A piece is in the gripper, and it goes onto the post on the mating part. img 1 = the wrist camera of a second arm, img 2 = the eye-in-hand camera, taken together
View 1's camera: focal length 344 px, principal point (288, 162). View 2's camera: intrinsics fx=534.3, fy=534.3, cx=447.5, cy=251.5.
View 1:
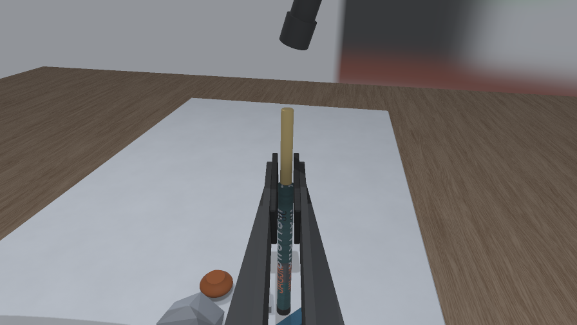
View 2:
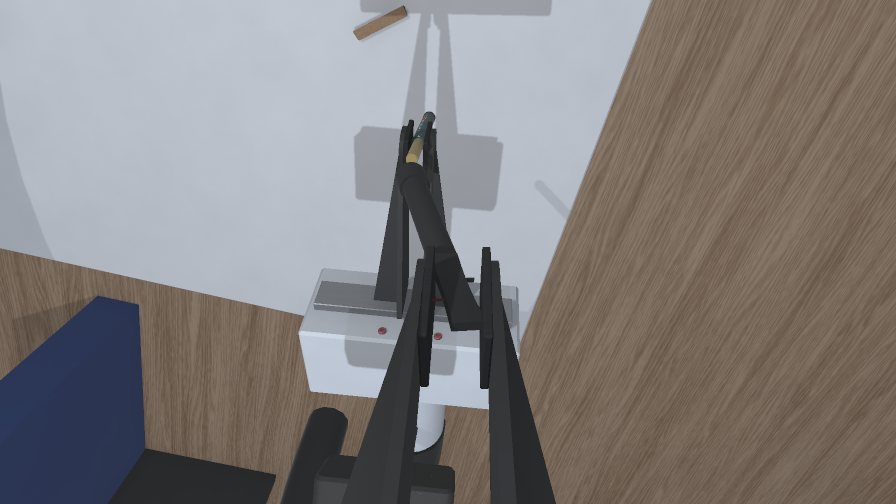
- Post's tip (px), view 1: (287, 108)
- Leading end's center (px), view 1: (293, 43)
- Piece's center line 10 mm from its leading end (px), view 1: (302, 17)
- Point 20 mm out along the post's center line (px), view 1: (288, 58)
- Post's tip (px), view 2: (411, 159)
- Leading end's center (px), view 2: (410, 175)
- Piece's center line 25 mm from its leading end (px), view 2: (423, 208)
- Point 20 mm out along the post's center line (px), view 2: (406, 171)
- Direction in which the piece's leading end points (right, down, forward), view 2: [-0.24, -0.58, 0.78]
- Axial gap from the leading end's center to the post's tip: 25.2 mm
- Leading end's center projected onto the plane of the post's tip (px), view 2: (416, 159)
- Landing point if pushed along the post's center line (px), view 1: (291, 108)
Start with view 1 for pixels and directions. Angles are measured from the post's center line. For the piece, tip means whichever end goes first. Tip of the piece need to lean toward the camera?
Yes
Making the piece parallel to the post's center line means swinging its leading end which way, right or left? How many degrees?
Right, 17°
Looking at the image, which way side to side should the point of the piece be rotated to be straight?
Right
